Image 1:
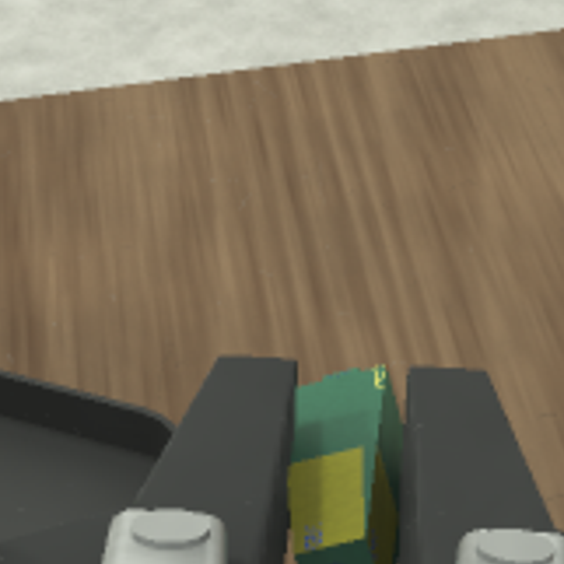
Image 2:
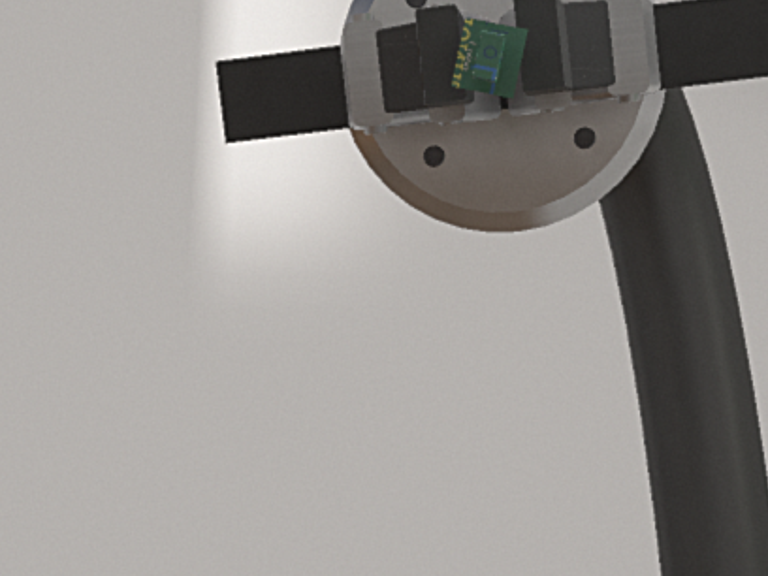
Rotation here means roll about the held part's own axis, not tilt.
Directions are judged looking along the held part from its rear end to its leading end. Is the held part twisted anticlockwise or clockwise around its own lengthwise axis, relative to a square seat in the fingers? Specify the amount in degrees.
18.4 deg anticlockwise

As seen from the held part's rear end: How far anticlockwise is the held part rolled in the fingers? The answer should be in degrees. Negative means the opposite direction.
+18.4

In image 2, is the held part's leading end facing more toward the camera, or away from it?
toward

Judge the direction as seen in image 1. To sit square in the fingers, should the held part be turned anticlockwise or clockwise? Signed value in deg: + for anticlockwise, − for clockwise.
-18.4

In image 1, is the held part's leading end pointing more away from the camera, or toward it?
away

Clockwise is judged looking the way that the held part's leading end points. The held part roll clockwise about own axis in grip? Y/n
no
